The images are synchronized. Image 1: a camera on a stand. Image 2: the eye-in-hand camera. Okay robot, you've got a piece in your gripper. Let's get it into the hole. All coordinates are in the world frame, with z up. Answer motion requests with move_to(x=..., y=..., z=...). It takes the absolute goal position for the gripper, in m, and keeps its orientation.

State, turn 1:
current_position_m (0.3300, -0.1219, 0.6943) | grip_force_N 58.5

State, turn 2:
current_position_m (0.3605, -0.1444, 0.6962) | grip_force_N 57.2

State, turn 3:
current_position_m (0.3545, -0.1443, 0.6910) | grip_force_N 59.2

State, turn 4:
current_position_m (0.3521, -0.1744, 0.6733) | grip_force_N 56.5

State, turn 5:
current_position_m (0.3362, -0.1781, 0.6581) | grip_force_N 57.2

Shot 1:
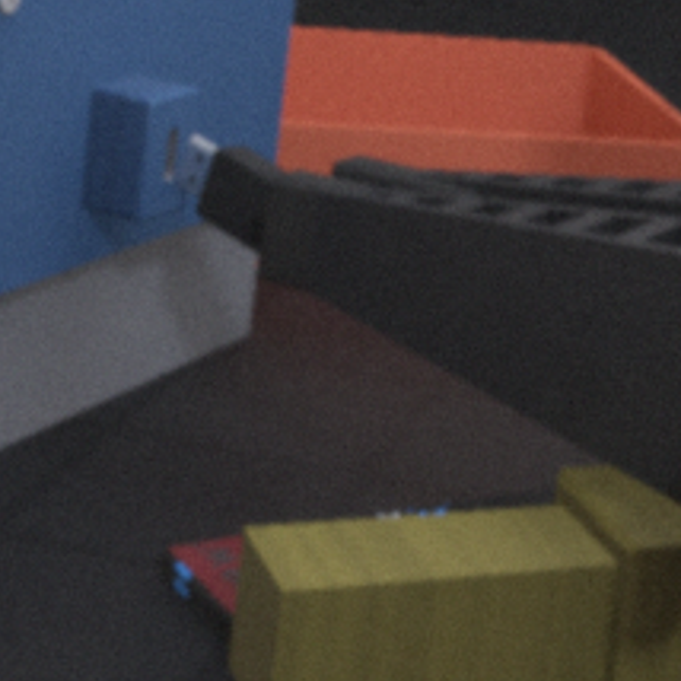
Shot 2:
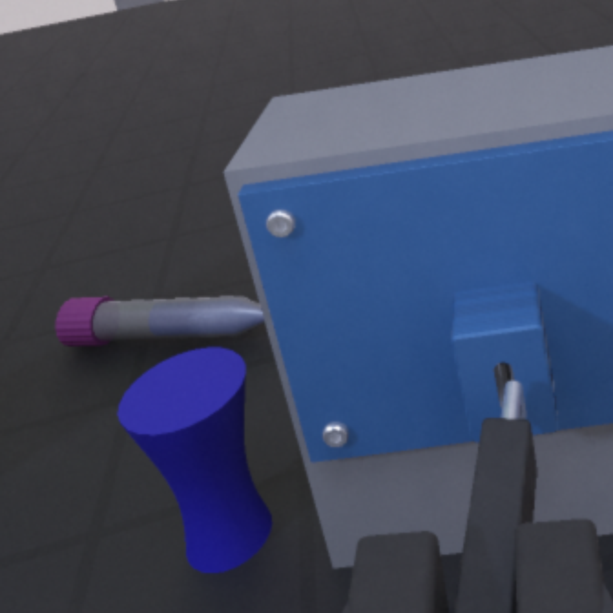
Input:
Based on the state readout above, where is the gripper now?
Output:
(0.3362, -0.1781, 0.6581)
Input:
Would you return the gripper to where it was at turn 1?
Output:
move_to(x=0.3300, y=-0.1219, z=0.6943)
